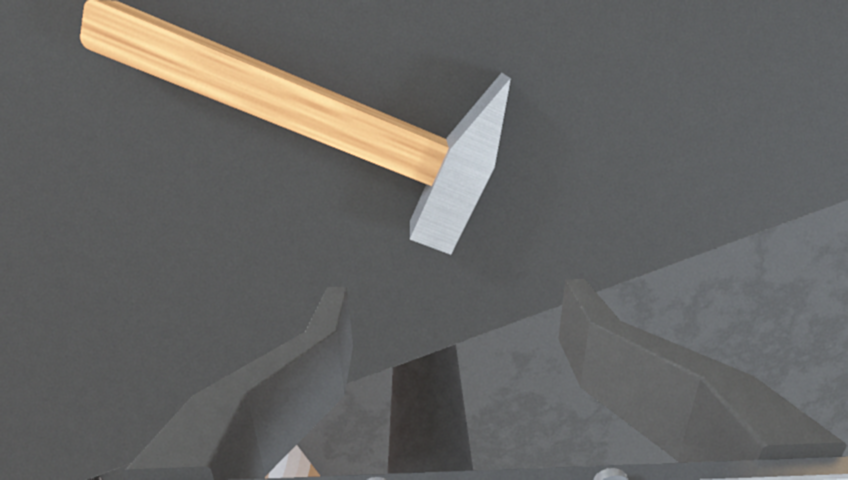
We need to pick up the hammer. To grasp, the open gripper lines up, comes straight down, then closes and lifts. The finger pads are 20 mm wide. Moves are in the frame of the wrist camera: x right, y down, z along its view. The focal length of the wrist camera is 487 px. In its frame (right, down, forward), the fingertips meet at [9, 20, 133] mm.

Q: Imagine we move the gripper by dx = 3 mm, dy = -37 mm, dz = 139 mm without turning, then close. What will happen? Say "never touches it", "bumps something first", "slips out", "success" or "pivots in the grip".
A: success

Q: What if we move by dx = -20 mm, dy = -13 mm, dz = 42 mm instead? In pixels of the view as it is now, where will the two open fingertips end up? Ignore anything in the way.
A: [312, 264] and [473, 258]

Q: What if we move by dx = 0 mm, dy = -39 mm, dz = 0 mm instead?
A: [350, 173] and [561, 167]

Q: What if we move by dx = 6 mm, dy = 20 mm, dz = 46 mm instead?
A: [385, 351] and [542, 346]

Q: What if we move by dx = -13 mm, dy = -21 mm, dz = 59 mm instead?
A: [338, 240] and [485, 235]

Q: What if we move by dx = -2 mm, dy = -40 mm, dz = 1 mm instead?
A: [342, 172] and [551, 166]

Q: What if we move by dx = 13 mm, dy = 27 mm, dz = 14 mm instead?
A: [399, 400] and [590, 393]

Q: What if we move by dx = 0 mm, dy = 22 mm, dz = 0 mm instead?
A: [350, 397] and [561, 390]

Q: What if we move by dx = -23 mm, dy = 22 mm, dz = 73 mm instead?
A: [322, 341] and [459, 337]
